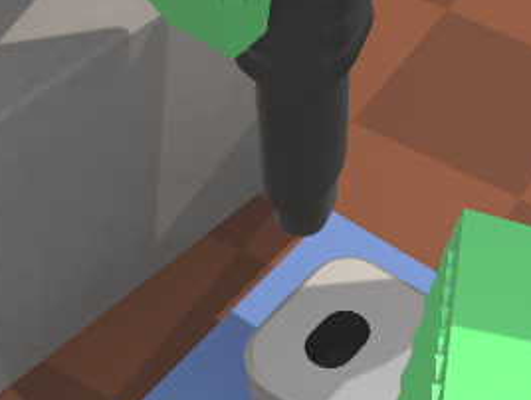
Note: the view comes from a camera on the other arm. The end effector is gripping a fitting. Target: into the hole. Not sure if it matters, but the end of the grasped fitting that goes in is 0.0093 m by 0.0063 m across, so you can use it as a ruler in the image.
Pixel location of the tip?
[305, 206]
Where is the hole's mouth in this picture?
[337, 339]
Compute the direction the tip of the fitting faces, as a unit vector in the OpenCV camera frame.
[-0.06, 0.49, 0.87]
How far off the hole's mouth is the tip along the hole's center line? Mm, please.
25 mm
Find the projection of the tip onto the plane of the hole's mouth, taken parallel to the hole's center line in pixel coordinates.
[315, 326]
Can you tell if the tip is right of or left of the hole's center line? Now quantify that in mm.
Left, 3 mm
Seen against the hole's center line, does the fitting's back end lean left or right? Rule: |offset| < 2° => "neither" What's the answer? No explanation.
Right
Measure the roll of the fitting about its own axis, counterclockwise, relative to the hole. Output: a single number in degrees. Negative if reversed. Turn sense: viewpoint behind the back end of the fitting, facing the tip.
+18.6
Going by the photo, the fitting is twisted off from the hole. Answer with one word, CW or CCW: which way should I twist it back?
CW
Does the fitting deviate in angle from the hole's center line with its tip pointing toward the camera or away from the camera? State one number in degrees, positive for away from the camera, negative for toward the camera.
+3.6
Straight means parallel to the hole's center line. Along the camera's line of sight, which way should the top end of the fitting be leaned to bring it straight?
Away from the camera
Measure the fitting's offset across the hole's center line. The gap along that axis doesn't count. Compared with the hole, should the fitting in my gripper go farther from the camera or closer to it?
It should go closer to the camera.
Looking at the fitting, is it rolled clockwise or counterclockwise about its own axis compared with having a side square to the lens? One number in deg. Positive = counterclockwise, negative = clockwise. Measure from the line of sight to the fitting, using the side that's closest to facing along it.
-20.8
